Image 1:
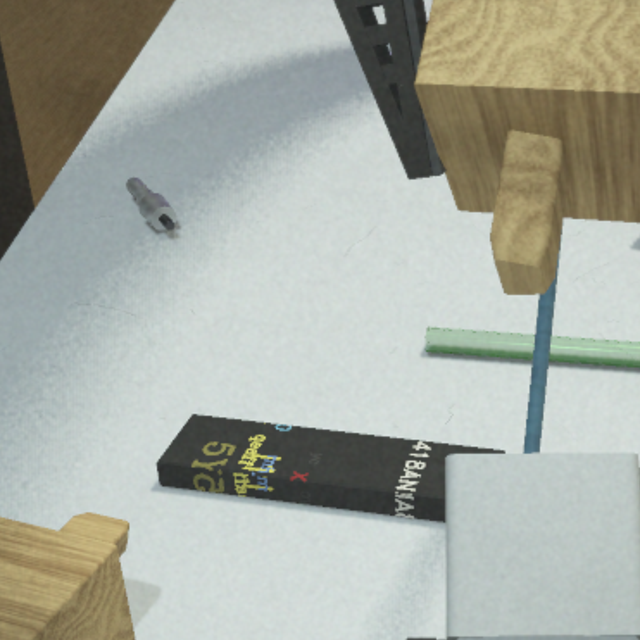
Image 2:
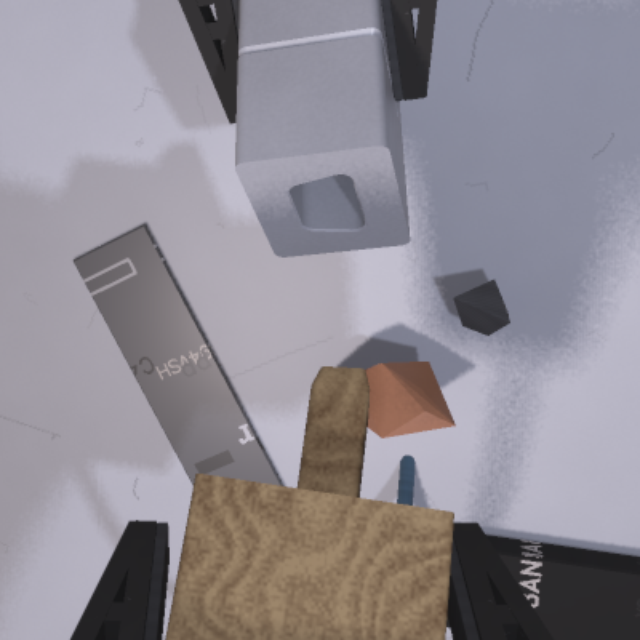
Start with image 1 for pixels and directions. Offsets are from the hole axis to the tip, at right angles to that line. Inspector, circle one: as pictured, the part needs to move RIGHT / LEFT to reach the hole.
Right
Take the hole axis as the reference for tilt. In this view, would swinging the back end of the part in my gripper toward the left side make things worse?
No
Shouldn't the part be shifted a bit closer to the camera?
Yes
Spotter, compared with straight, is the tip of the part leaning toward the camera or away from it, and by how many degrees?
Toward the camera, 3.4°
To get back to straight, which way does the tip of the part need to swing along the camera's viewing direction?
Away from the camera
